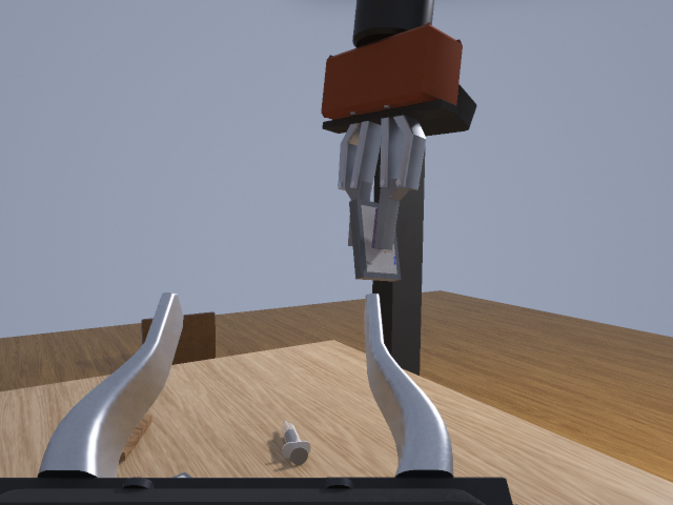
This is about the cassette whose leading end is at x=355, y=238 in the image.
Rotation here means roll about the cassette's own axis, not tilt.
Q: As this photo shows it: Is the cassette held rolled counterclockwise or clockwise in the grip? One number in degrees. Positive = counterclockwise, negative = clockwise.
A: 16

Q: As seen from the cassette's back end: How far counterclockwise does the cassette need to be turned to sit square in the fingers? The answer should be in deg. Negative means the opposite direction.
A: 16

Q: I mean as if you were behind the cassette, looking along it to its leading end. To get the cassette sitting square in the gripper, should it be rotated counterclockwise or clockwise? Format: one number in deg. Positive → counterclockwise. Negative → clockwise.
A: 16

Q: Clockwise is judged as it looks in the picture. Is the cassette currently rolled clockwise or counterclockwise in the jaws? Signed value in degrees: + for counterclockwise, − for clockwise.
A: 16
